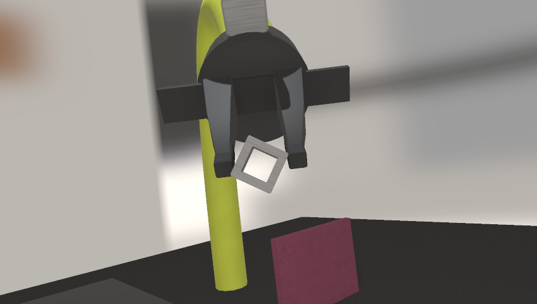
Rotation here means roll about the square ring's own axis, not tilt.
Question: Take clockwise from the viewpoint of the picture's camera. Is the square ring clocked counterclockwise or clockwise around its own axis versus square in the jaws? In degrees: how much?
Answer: Clockwise, 32°
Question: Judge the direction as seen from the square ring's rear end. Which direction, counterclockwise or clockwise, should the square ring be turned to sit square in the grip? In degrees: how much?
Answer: Clockwise, 32°
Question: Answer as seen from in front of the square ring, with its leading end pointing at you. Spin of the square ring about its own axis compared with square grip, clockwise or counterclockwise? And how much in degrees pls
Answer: Clockwise, 32°
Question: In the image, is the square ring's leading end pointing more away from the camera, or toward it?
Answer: Toward
